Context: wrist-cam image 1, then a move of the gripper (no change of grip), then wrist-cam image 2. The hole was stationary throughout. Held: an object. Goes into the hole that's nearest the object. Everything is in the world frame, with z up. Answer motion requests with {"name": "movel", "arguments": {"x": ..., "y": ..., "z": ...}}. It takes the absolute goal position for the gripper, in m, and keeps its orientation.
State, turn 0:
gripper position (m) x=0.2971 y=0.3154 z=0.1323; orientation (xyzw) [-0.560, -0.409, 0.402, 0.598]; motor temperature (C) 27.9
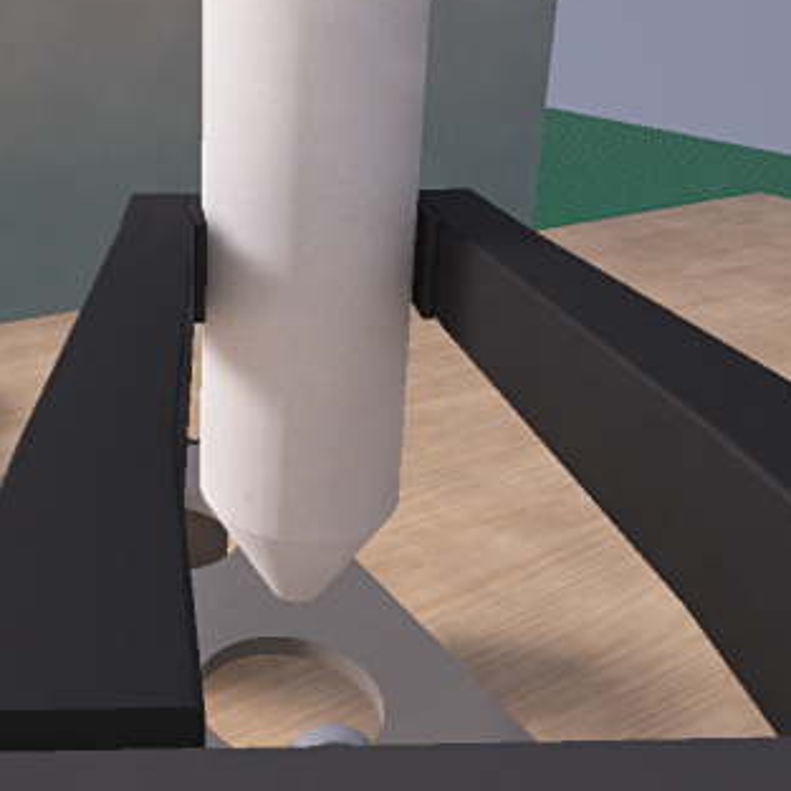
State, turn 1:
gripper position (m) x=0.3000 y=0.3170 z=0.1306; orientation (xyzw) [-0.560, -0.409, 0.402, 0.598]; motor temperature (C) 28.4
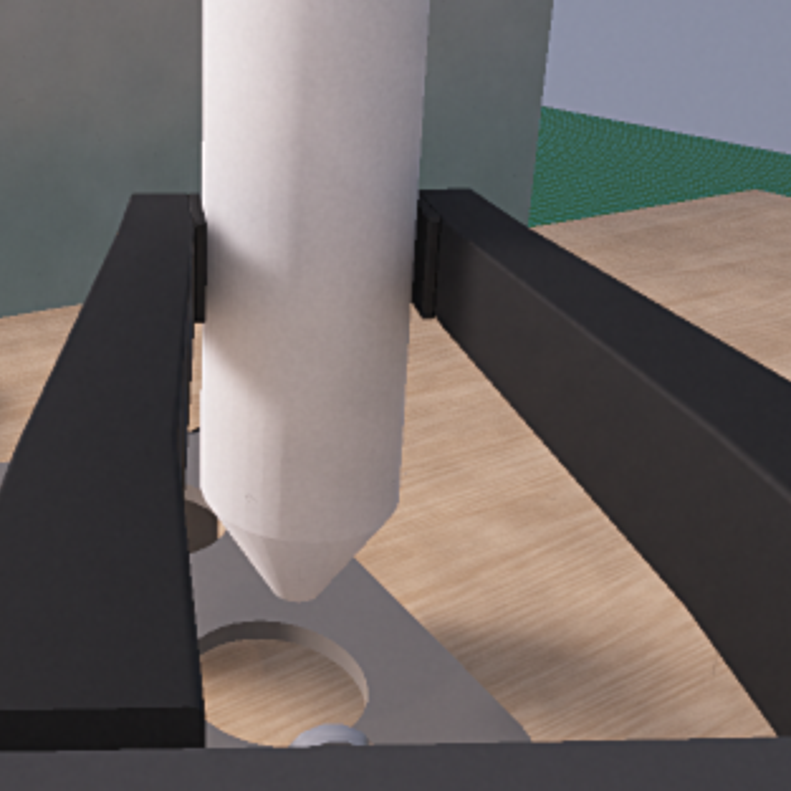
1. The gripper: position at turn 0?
x=0.2971 y=0.3154 z=0.1323
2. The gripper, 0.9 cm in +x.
{"name": "movel", "arguments": {"x": 0.3090, "y": 0.3170, "z": 0.1306}}
